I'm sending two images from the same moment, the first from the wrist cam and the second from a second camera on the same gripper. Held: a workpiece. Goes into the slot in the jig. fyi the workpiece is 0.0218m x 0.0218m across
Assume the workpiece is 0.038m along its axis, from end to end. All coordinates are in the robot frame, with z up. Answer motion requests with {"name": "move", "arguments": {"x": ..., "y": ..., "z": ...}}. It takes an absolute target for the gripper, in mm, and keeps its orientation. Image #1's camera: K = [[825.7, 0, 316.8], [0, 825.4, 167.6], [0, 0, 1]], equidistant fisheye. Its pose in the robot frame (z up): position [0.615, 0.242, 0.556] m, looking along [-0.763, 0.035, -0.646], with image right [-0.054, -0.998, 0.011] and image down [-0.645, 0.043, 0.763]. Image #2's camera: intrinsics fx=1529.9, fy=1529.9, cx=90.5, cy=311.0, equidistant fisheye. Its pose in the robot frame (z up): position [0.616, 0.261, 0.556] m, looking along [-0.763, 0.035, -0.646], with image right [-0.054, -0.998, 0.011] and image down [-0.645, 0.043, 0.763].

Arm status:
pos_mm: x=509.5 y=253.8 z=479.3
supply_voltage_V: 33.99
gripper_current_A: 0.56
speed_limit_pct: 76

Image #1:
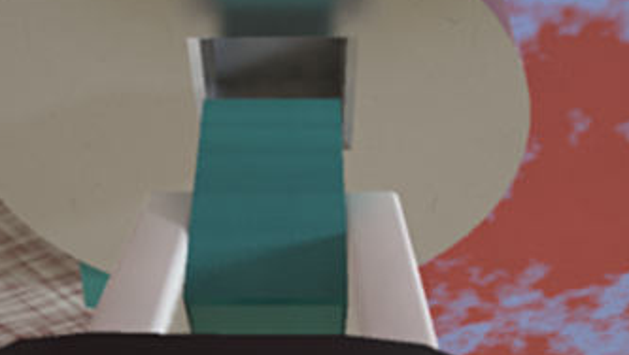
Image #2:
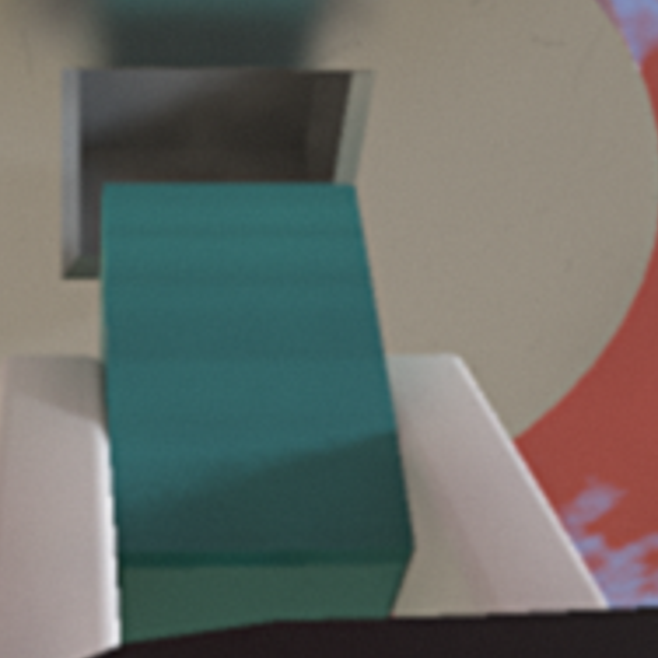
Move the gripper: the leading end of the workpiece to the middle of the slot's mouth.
{"name": "move", "arguments": {"x": 508.6, "y": 254.0, "z": 467.9}}
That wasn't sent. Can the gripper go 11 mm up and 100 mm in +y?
{"name": "move", "arguments": {"x": 509.5, "y": 353.8, "z": 490.3}}
